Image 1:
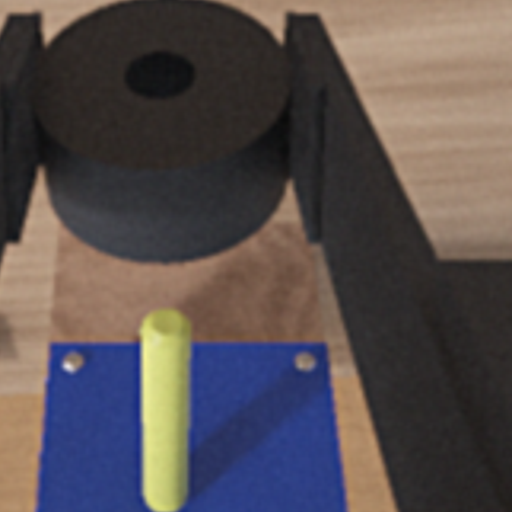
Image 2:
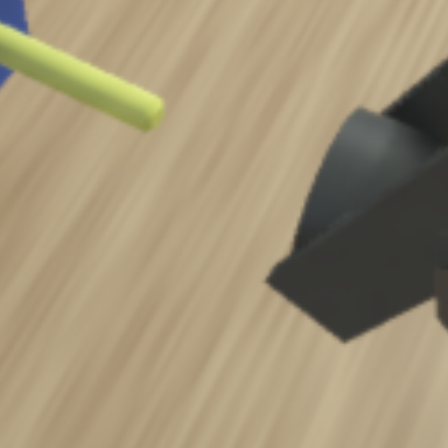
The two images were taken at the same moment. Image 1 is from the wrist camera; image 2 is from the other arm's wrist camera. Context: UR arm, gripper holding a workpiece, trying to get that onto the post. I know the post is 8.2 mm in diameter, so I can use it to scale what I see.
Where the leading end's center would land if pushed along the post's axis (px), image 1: [166, 340]
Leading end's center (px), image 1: [166, 169]
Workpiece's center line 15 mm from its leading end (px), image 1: [161, 92]
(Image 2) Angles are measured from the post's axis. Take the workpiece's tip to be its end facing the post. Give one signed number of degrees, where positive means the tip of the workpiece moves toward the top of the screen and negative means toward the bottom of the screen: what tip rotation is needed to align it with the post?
3
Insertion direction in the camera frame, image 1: [0.00, 0.78, 0.63]
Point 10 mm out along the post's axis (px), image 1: [166, 284]
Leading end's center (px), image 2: [326, 187]
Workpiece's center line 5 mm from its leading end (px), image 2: [349, 197]
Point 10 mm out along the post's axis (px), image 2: [198, 137]
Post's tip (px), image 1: [166, 322]
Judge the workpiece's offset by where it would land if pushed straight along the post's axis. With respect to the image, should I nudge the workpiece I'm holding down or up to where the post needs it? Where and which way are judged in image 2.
down
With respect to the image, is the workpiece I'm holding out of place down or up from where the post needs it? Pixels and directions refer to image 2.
up
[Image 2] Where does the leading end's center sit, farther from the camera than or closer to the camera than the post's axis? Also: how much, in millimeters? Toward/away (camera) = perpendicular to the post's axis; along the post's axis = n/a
Closer, 3 mm
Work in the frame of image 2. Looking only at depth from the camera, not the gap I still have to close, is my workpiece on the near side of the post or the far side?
It's on the near side.
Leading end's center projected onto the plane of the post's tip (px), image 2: [157, 108]
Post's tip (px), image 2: [158, 118]
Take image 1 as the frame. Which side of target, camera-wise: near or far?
Near.
